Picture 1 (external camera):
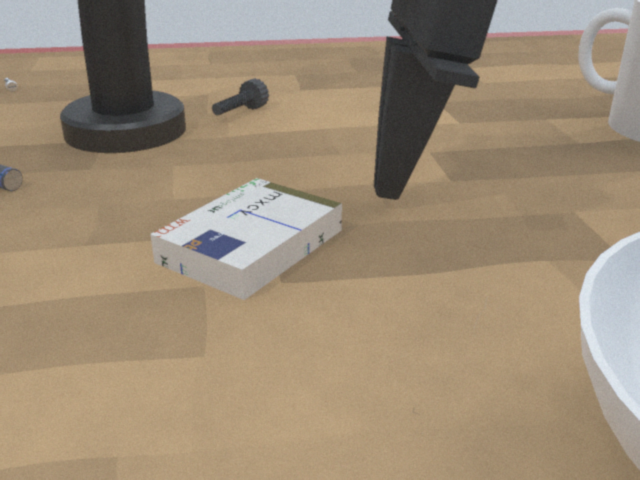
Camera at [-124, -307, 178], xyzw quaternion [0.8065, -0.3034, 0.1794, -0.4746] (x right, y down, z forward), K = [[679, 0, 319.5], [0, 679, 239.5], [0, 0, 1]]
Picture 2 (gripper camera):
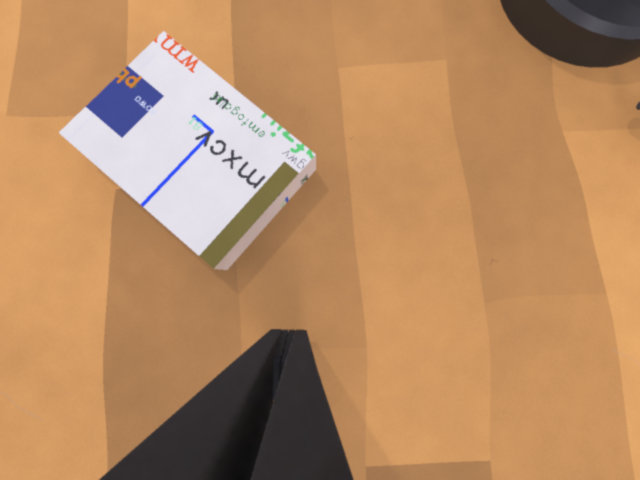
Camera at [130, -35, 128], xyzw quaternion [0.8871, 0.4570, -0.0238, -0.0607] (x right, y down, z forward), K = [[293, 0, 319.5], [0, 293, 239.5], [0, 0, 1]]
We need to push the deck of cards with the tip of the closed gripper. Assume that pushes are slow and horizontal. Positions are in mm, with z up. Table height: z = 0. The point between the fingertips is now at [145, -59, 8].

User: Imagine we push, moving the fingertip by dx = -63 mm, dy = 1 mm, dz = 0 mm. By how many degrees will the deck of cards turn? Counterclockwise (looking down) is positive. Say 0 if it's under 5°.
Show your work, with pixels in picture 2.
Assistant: The push goes from [288, 344] to [204, 216].
In picture 2, it goes mostly up.
The center of mass is at [195, 152].
The push's line passes left of the center of mass.
Pushing up, left of the center of mass, turns it clockwise.
Answer: -12

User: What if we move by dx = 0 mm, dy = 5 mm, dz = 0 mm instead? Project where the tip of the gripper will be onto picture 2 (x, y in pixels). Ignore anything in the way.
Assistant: [299, 337]

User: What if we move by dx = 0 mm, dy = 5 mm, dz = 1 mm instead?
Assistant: [299, 336]

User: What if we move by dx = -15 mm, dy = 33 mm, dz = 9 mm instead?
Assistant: [336, 264]
